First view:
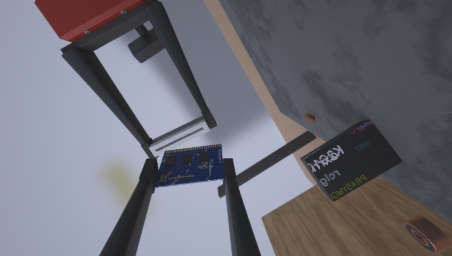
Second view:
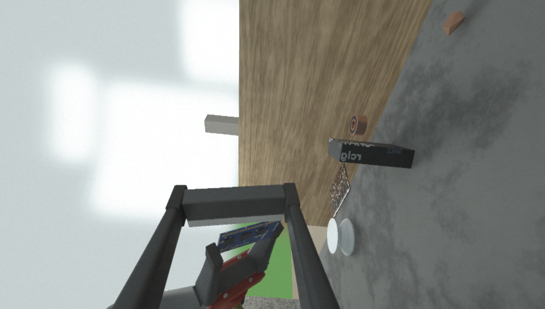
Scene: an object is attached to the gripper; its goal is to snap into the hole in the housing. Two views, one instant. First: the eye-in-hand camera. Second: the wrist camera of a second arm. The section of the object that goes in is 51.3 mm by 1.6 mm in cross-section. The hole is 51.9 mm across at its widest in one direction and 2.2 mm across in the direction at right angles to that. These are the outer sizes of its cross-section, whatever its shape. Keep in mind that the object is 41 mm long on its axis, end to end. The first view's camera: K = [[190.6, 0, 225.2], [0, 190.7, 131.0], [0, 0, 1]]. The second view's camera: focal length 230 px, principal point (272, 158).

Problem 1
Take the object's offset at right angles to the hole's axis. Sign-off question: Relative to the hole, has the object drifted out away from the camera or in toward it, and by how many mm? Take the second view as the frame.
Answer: Out away from the camera, 6.4 mm
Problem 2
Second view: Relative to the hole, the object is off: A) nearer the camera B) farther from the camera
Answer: B
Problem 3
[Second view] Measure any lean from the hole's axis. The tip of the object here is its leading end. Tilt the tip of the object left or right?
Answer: Left
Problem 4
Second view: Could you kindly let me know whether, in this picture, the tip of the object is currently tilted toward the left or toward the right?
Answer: The tip is tilted toward the right.
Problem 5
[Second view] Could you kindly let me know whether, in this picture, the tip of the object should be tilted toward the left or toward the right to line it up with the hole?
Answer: The tip should be tilted toward the left.
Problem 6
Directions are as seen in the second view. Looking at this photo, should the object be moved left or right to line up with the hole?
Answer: It should be moved left.
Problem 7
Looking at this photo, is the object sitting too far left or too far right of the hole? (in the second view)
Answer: It's sitting too far right.
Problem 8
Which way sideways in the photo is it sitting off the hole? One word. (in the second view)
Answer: right
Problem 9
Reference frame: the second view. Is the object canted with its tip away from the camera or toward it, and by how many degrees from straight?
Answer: Tip toward the camera, 10°
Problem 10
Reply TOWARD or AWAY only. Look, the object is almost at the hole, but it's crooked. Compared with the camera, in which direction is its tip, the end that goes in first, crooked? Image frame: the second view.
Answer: TOWARD
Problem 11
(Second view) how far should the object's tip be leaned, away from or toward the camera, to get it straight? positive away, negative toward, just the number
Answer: +10°
